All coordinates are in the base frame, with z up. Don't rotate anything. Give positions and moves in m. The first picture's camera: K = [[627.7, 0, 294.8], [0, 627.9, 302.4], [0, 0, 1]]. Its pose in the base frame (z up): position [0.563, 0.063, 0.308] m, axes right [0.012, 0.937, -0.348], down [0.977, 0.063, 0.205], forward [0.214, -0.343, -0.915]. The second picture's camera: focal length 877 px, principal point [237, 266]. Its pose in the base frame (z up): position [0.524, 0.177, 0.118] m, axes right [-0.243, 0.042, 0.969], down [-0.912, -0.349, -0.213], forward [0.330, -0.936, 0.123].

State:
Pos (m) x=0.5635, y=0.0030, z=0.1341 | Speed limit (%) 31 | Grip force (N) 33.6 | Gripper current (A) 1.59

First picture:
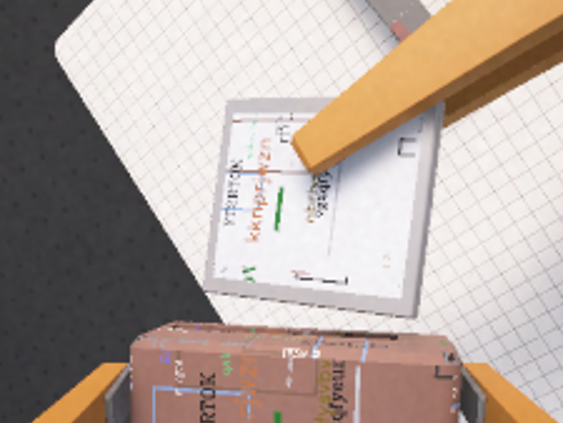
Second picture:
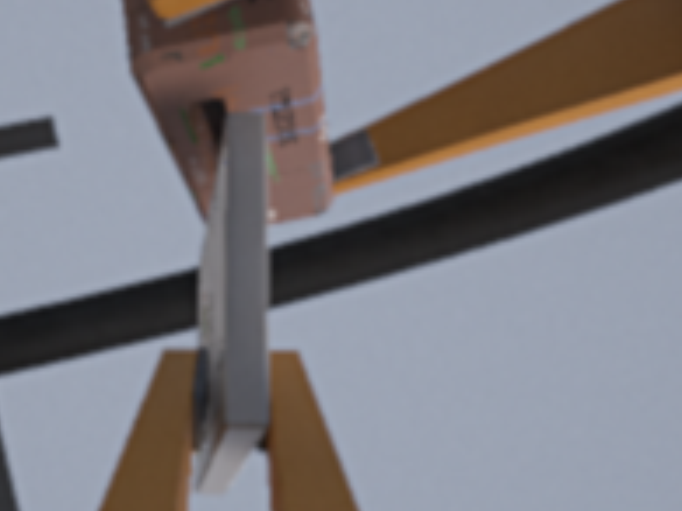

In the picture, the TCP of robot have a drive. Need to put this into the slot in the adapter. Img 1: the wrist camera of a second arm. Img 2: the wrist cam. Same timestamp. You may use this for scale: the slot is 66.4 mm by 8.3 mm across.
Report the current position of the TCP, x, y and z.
x=0.5635, y=0.0030, z=0.1341
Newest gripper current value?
1.59 A
